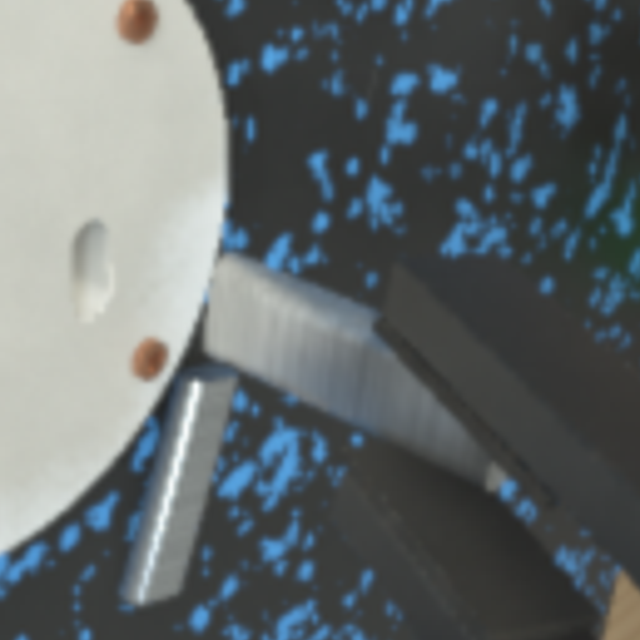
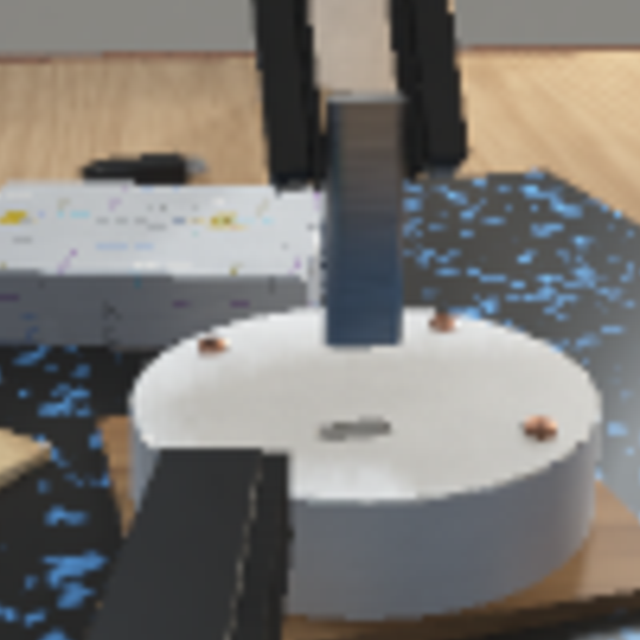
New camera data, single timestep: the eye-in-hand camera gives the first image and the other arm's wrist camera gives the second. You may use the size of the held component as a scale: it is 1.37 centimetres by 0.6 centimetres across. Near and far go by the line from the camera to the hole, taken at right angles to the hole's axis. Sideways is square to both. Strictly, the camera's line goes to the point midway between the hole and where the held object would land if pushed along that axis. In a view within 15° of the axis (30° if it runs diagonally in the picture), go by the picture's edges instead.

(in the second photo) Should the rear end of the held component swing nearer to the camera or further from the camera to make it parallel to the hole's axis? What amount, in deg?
0.5° further

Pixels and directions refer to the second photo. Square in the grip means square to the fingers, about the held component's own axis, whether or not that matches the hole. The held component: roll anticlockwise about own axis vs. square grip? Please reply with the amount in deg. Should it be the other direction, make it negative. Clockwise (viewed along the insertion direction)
2.5

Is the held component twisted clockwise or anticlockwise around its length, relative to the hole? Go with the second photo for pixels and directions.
Clockwise

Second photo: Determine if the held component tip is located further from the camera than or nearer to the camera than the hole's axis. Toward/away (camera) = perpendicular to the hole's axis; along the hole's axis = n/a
Nearer
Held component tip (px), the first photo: (223, 304)
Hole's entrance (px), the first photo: (91, 270)
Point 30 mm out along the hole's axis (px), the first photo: (264, 354)
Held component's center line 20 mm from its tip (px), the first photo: (349, 361)
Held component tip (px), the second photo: (362, 340)
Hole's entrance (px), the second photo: (353, 430)
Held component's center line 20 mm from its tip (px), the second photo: (364, 228)
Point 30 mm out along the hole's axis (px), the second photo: (354, 269)
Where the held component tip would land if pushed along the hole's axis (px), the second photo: (361, 442)
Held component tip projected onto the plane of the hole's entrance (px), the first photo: (118, 256)

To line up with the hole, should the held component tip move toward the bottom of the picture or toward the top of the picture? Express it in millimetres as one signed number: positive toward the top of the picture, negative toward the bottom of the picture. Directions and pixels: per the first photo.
-3.2

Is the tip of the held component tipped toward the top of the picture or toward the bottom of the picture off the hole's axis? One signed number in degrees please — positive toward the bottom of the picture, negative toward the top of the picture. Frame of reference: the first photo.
0.6
